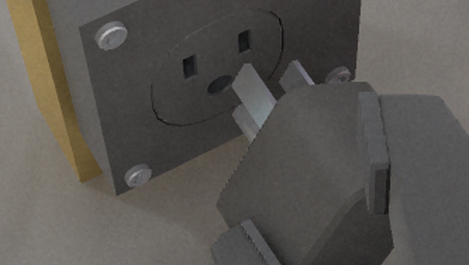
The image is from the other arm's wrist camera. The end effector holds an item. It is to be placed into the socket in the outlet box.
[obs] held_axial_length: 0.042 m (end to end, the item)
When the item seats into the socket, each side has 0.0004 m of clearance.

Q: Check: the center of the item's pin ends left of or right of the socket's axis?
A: right
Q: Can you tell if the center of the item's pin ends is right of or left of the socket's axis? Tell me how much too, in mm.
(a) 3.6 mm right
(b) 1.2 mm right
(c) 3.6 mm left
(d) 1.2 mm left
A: a
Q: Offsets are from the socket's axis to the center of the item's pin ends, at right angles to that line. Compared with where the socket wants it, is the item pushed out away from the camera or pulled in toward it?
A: Pushed out
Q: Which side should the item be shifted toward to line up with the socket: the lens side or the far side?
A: the lens side
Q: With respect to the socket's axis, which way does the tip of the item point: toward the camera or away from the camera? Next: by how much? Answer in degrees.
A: away, 1°
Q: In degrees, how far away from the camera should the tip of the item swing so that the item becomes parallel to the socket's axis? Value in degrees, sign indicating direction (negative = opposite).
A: -1
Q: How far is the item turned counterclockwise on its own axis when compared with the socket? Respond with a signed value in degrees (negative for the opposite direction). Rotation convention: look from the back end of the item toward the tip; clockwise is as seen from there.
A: -31
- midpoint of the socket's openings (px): (218, 69)
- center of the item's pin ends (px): (253, 89)
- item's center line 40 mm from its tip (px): (355, 238)
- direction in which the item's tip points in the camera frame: [-0.49, -0.70, 0.52]
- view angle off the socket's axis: 59°
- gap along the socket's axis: 7.0 mm
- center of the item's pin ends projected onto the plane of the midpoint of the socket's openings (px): (236, 65)
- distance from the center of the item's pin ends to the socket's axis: 4.4 mm
